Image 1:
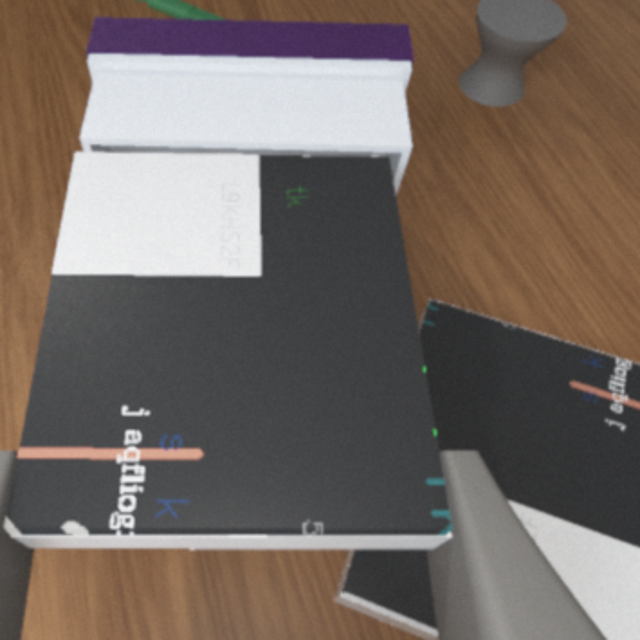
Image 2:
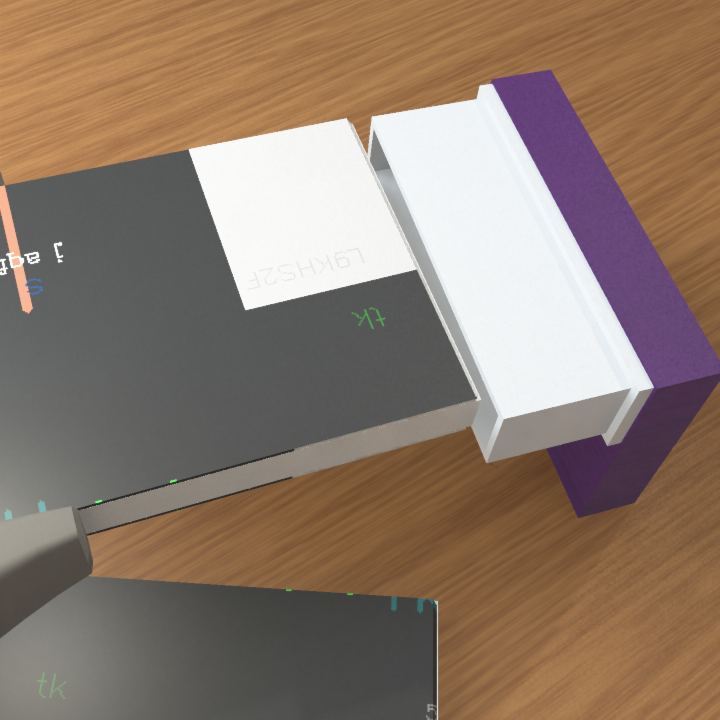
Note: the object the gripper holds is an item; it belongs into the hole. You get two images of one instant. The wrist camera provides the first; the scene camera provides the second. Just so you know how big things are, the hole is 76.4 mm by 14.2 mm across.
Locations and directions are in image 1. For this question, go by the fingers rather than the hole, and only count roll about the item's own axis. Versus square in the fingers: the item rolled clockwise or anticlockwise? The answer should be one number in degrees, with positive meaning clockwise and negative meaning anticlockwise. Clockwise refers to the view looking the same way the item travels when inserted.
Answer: 1
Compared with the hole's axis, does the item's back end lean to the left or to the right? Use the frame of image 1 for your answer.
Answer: right
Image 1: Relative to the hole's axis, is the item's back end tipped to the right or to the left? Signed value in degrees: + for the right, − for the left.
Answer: 2
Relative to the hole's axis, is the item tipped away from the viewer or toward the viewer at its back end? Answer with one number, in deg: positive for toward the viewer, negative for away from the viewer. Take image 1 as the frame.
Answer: 0
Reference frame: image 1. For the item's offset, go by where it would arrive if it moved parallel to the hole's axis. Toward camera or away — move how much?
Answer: 3.0 mm away from the camera.
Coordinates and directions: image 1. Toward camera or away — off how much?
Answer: 3.0 mm toward the camera.
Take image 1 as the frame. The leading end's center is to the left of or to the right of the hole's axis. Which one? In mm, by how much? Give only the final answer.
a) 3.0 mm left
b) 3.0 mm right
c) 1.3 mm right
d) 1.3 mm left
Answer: a
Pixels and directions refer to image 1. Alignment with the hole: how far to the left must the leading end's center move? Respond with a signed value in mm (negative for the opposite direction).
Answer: -3.0
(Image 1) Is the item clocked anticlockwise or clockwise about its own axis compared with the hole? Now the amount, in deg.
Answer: 1° clockwise
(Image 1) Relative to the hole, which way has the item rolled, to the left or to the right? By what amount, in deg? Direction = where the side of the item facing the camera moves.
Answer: 1° right
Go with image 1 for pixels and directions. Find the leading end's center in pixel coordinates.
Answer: [233, 171]
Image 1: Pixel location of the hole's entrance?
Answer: [245, 171]
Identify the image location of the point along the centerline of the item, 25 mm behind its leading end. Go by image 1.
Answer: [232, 250]
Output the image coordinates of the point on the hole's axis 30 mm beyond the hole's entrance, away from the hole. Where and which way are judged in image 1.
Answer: [240, 265]
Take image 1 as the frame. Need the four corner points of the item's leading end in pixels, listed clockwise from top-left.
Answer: [79, 152], [385, 156], [376, 188], [88, 184]
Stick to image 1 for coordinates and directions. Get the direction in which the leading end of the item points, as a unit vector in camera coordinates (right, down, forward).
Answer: [0.00, -0.89, 0.46]
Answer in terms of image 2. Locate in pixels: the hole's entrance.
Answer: [425, 280]
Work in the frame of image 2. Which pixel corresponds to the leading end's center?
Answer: [407, 263]
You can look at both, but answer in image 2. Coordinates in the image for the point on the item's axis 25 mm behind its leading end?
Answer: [293, 290]
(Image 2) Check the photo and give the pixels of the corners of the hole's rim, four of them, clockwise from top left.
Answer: [373, 128], [498, 415], [484, 451], [368, 172]
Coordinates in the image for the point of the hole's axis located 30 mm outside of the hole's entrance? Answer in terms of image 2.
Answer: [288, 308]
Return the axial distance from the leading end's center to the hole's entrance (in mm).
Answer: 3.5
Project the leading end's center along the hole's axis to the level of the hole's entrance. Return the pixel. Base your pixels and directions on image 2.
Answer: [423, 260]
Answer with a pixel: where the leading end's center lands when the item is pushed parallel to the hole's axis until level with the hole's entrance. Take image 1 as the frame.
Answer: [233, 161]
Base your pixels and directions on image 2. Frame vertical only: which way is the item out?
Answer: Toward the top
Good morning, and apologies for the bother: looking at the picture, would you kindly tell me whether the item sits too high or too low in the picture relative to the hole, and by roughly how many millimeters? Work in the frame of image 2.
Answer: Too high, by 4.2 mm
